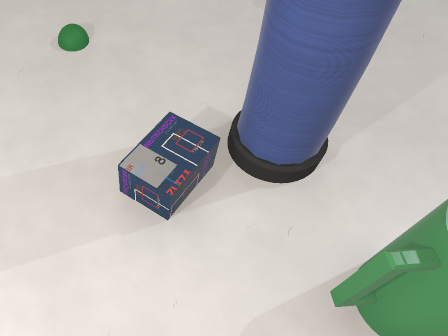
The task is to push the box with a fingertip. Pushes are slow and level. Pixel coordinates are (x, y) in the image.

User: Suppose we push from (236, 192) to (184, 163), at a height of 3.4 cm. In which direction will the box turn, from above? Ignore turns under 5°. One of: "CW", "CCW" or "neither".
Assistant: neither
